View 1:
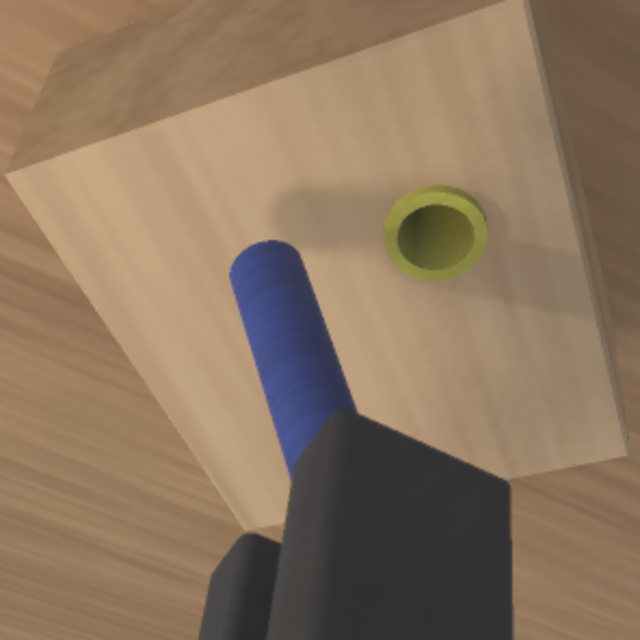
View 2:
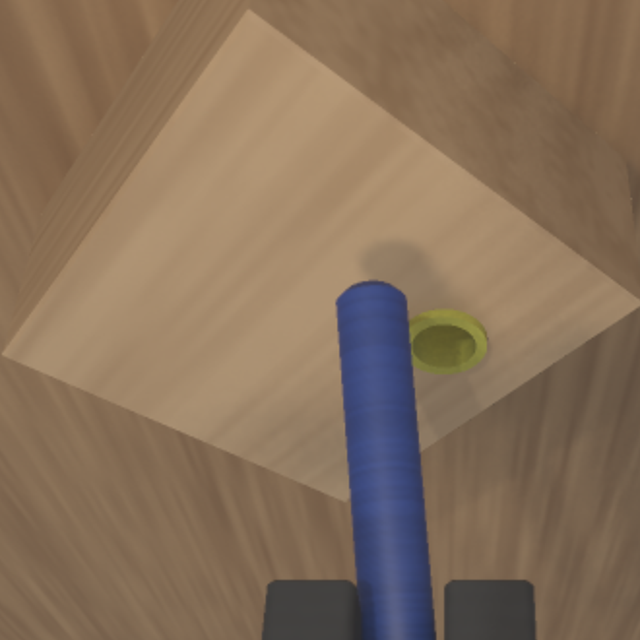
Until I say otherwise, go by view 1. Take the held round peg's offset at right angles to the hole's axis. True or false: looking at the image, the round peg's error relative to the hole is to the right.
False

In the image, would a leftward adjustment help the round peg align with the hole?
No

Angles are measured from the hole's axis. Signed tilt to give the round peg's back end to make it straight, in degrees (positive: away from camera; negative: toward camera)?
-3°

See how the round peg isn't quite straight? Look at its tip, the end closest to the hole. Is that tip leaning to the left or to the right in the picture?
Left

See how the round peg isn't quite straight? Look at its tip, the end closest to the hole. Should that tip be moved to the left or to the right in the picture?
Right
